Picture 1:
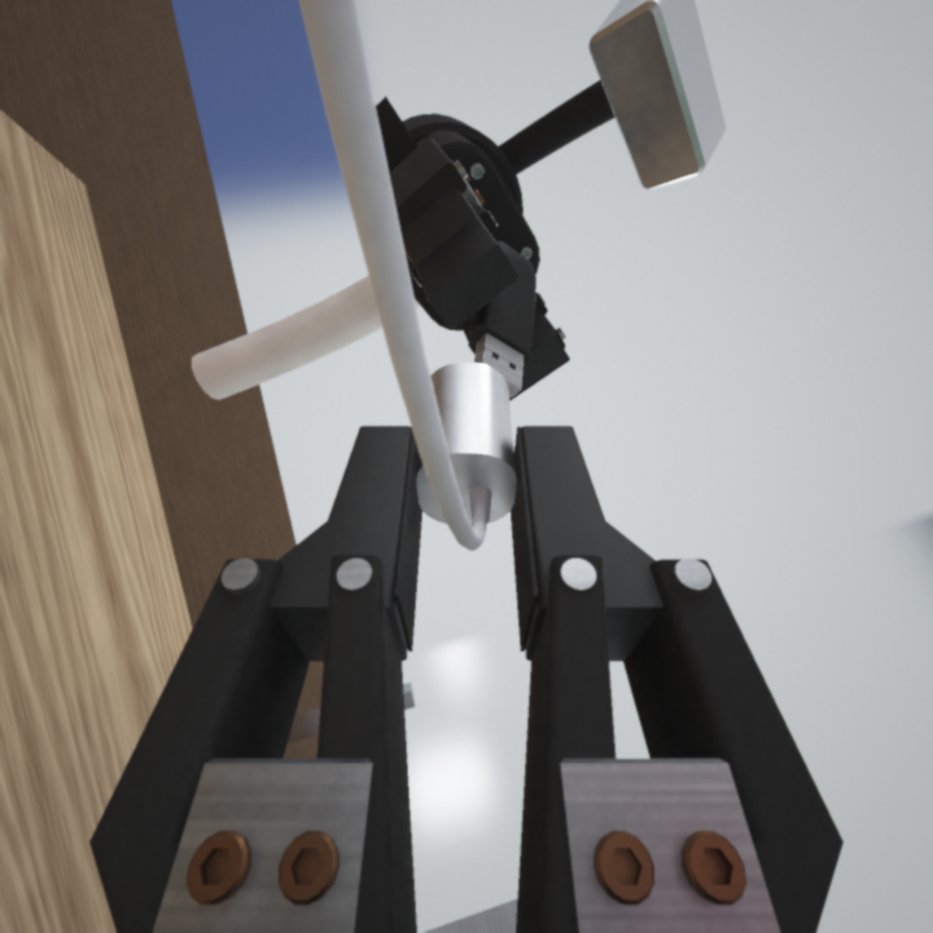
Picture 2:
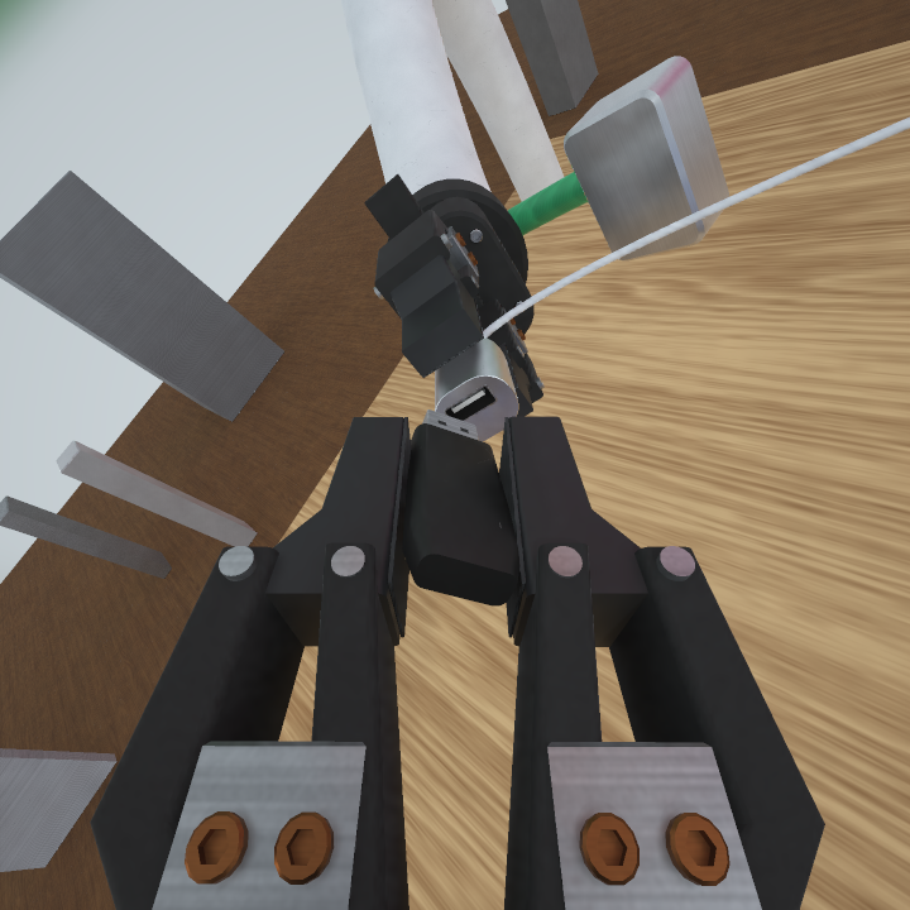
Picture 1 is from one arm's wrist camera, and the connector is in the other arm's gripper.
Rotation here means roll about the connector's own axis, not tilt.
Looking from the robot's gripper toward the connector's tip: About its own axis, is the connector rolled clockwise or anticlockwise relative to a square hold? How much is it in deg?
21 degrees clockwise
